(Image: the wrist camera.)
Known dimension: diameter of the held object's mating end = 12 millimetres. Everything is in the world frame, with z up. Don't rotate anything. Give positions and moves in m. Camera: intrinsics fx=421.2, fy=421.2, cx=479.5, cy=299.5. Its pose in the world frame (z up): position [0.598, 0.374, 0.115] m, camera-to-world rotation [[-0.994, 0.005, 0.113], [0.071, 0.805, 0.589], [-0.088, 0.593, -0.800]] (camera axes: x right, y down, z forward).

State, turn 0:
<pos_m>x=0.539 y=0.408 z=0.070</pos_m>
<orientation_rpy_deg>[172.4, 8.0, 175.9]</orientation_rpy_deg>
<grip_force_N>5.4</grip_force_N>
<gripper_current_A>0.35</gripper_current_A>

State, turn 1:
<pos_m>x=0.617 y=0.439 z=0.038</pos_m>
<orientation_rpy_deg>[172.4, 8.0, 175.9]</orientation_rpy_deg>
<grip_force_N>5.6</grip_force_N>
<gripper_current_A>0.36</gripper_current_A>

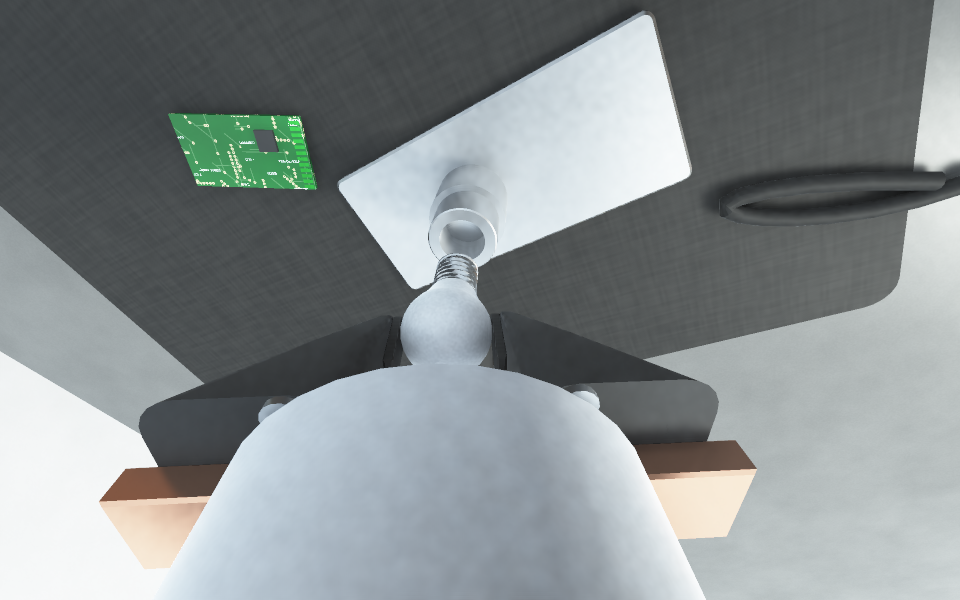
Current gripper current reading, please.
0.36 A
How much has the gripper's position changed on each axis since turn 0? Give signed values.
x=0.078 y=0.031 z=-0.032
